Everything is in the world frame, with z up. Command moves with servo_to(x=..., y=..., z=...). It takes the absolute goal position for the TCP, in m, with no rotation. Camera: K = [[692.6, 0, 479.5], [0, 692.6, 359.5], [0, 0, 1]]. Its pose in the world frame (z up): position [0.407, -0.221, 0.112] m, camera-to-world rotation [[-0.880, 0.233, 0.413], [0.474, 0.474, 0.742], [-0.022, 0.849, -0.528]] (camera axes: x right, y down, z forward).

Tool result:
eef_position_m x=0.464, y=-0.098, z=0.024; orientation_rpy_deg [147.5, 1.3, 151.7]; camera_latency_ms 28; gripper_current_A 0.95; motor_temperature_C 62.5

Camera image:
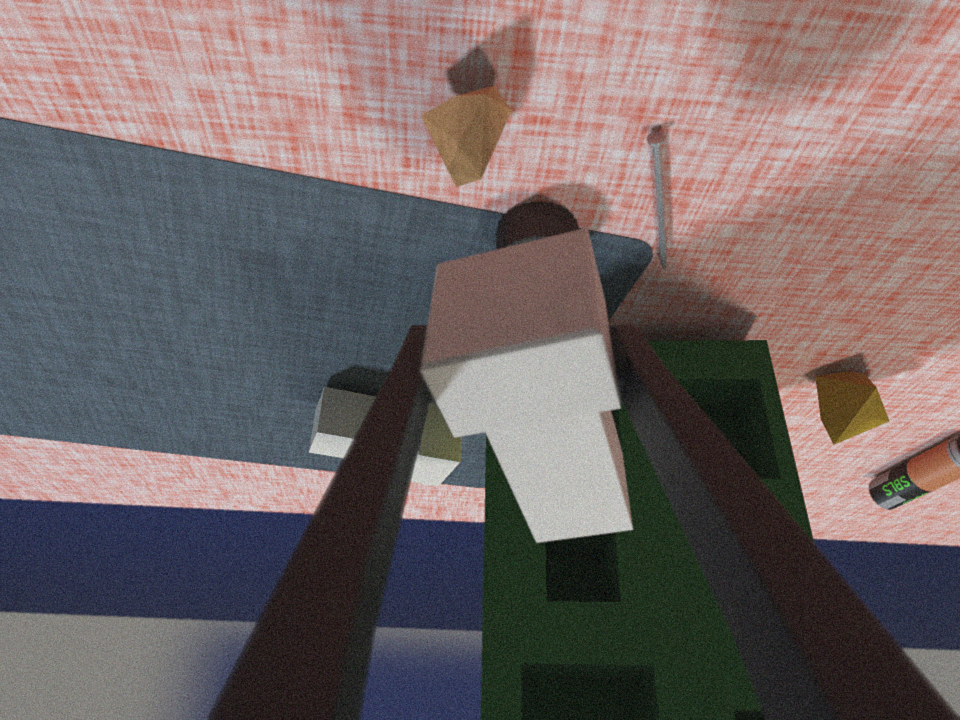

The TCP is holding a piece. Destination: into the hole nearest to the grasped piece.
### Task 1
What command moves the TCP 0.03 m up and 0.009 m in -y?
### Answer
servo_to(x=0.464, y=-0.107, z=0.054)
